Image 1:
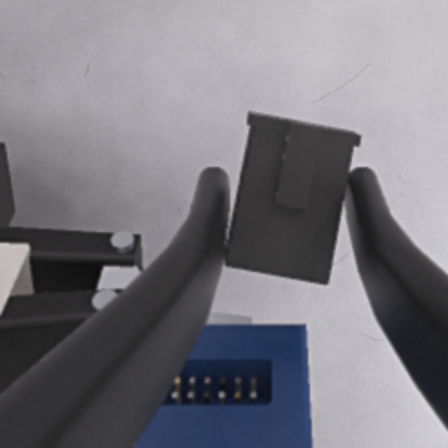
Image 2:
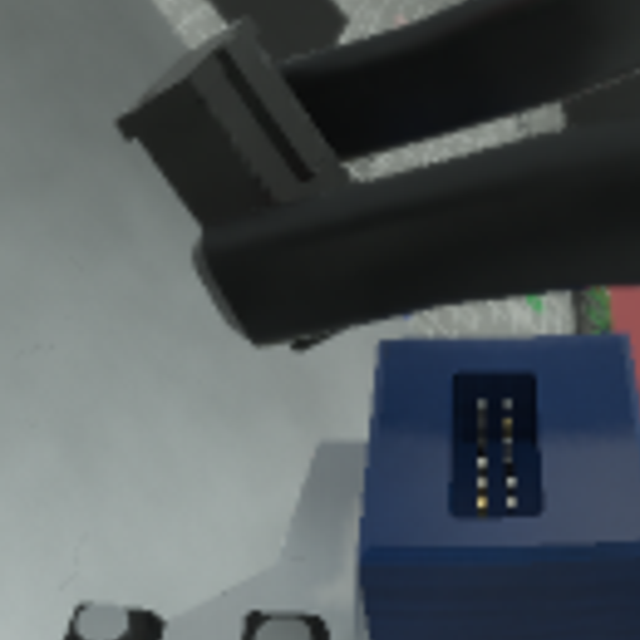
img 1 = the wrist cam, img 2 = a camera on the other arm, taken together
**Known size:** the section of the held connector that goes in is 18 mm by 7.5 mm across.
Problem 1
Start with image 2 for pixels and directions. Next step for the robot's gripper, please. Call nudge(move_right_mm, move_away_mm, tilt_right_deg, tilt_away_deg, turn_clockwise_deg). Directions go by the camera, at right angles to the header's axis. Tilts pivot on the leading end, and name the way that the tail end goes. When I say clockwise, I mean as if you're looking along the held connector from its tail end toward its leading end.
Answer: nudge(12.4, -11.0, 29, -16, 0)
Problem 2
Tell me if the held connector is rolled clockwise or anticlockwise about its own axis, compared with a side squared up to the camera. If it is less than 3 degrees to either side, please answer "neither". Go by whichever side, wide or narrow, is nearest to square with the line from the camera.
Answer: Clockwise
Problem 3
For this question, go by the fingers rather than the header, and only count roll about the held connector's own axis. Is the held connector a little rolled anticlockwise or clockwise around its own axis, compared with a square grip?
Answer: Anticlockwise
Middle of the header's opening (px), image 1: (214, 381)
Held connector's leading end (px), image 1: (275, 270)
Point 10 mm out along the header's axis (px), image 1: (211, 338)
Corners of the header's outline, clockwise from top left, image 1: (160, 358), (272, 358), (272, 405), (152, 405)
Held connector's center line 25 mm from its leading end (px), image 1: (302, 125)
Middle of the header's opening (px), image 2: (494, 440)
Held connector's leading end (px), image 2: (346, 290)
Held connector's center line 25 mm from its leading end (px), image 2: (188, 69)
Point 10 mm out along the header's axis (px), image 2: (492, 362)
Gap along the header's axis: 0.0101 m
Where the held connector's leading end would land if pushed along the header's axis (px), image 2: (355, 369)
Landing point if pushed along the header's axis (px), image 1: (275, 311)
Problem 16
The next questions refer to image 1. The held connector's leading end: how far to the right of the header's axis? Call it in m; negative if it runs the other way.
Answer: 0.0105
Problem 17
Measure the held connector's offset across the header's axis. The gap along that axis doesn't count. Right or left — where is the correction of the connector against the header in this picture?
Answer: Left
